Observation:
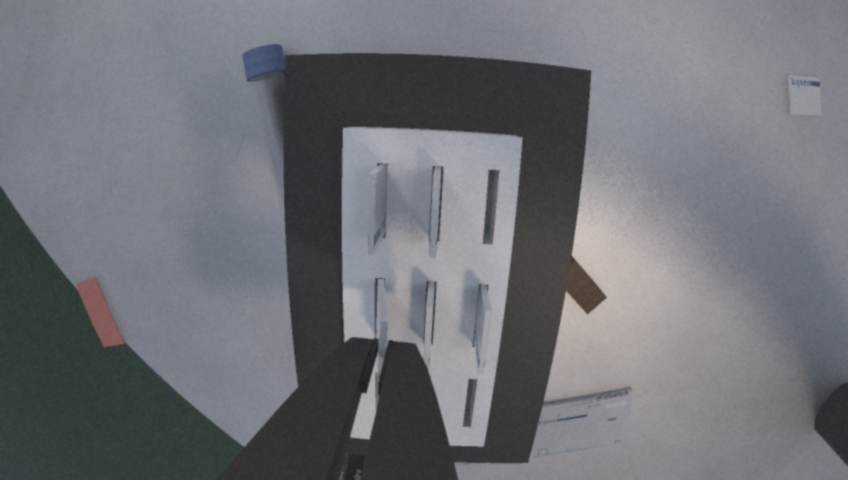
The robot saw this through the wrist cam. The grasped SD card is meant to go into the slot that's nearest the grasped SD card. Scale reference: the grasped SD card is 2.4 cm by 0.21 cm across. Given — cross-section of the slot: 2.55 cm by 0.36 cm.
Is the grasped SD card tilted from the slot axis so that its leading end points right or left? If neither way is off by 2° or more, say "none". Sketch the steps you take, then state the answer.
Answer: Leading end at [379, 309]
30 mm back along its center line: [382, 353]
If it were straight, that would be at [365, 352]
The difference has a component of 16.1 px right
At about 3.36 px/mm, that's 16.1 / 3.36 = 4.8 mm
Its tail end leans asin(4.8 / 30) = 9° that way, so its leading end points left
Answer: Left

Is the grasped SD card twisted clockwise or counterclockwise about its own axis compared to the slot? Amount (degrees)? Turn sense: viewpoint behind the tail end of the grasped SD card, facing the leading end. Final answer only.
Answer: Clockwise, 1°

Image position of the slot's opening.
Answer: [379, 310]

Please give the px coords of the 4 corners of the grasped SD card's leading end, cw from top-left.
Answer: [378, 278], [384, 278], [381, 338], [376, 338]

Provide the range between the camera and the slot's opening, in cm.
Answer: 15.6 cm

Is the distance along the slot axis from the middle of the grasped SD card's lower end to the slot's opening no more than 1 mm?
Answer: Yes

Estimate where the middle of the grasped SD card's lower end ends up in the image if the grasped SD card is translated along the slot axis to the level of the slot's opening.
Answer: [380, 308]

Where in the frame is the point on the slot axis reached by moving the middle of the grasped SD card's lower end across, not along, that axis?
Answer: [379, 311]
